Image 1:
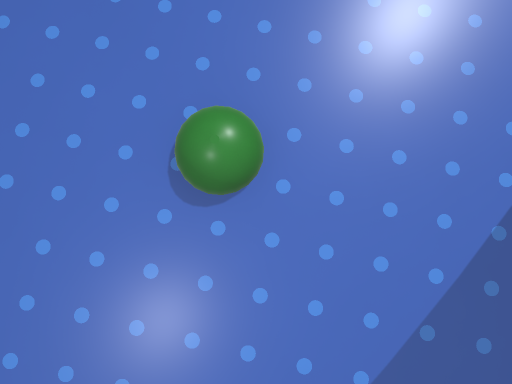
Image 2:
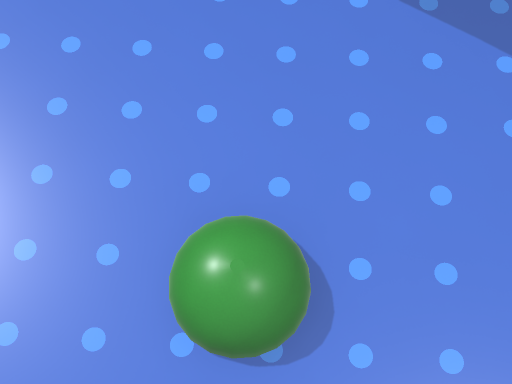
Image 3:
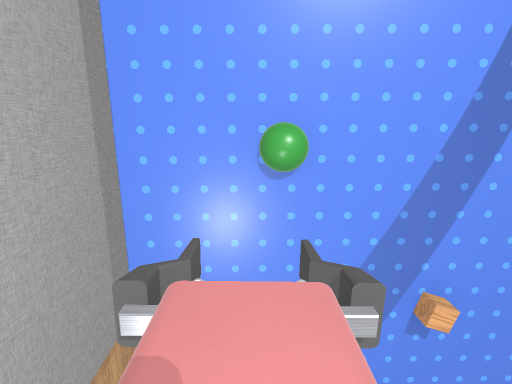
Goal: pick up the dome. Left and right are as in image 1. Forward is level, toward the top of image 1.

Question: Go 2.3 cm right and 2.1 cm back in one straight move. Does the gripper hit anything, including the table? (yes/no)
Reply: no
